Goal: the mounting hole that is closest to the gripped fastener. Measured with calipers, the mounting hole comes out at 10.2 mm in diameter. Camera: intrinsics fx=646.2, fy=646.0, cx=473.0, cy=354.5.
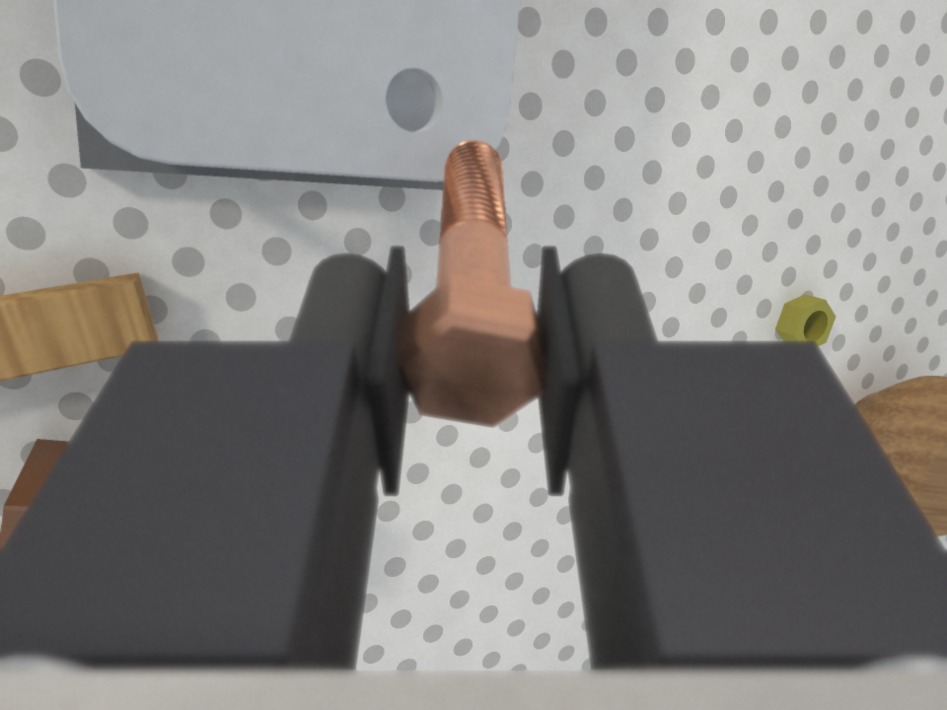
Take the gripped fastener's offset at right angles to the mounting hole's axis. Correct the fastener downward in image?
No
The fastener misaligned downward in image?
Yes
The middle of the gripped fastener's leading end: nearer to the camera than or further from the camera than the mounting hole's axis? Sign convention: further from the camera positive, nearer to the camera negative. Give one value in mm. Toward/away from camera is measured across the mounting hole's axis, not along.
+8.0
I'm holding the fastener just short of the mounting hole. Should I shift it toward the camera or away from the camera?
I should shift it toward the camera.
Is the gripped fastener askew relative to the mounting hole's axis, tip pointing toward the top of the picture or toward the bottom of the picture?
up
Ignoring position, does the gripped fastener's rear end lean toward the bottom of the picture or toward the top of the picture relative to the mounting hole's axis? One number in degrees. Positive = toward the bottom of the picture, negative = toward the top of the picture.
+22
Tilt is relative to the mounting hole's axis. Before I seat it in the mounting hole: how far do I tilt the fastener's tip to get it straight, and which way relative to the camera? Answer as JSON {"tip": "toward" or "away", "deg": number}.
{"tip": "toward", "deg": 23}
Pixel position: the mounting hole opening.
(414, 100)
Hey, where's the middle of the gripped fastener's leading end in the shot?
(473, 166)
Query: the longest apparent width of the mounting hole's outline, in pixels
64 px
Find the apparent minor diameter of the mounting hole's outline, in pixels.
57 px
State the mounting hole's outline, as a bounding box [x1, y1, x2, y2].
[385, 67, 442, 132]
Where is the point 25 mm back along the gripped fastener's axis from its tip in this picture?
(473, 242)
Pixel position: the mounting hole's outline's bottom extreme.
(415, 132)
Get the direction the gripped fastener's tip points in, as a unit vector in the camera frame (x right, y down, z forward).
[0.00, -0.65, 0.76]
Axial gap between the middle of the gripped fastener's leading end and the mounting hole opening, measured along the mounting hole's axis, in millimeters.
6.6 mm
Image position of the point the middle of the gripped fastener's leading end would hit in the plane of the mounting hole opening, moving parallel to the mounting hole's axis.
(459, 165)
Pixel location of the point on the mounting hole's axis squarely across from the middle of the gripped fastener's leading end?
(427, 98)
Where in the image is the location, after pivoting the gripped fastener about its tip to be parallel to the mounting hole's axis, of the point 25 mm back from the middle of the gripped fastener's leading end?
(543, 174)
